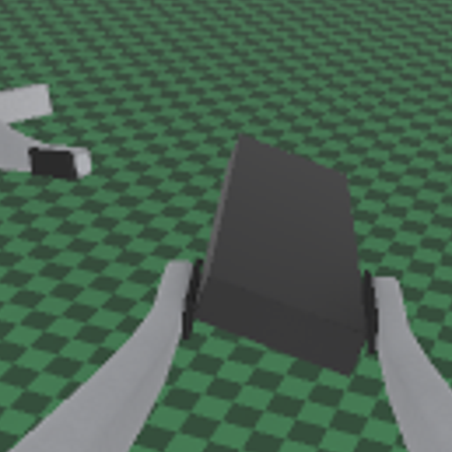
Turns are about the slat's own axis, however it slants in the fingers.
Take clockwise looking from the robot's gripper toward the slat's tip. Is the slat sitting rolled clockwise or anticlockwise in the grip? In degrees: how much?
17.3 degrees clockwise
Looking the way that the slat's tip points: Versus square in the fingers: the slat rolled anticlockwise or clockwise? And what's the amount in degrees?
17.3 degrees clockwise
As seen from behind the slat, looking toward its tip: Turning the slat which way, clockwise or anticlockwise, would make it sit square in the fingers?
Anticlockwise
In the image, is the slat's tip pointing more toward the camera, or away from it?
Away
